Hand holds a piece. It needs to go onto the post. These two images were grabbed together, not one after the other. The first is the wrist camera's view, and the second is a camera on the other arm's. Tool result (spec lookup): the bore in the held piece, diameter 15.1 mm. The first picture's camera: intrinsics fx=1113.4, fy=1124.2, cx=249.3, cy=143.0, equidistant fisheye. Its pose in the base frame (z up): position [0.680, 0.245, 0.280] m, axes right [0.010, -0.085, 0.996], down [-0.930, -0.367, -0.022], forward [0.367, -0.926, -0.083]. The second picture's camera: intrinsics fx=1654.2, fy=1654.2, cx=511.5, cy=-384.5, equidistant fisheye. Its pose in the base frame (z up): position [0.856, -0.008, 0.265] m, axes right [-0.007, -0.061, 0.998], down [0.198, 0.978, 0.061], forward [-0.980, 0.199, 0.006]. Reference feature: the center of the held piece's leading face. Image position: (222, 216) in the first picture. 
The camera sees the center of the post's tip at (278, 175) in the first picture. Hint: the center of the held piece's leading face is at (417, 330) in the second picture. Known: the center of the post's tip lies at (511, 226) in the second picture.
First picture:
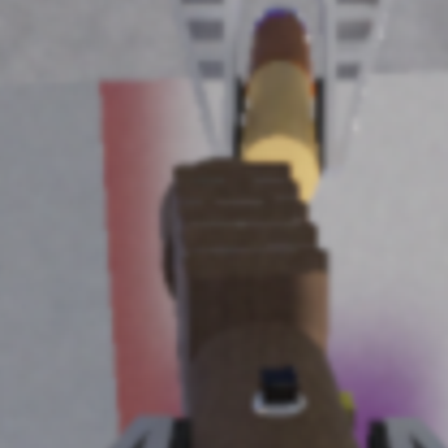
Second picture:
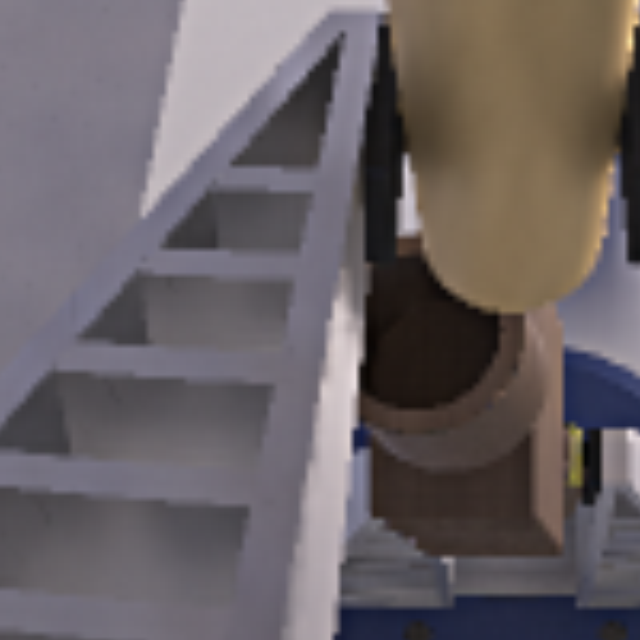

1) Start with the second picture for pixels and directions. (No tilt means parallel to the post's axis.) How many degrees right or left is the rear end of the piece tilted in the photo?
7.3° right.
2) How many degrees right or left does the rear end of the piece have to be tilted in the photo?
7.3° left.
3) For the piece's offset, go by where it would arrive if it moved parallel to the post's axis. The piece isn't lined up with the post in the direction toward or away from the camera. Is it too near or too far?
Too near
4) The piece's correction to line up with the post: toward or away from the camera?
Away
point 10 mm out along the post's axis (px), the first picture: (278, 195)
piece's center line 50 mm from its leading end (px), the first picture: (256, 374)
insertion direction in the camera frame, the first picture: [0.03, -0.29, 0.96]
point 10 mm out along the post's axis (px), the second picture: (511, 265)
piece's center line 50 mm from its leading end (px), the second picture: (494, 437)
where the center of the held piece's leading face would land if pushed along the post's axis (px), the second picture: (400, 247)
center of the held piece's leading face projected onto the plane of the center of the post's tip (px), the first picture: (230, 165)
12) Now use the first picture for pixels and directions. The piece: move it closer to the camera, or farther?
Farther
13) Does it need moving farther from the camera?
Yes.
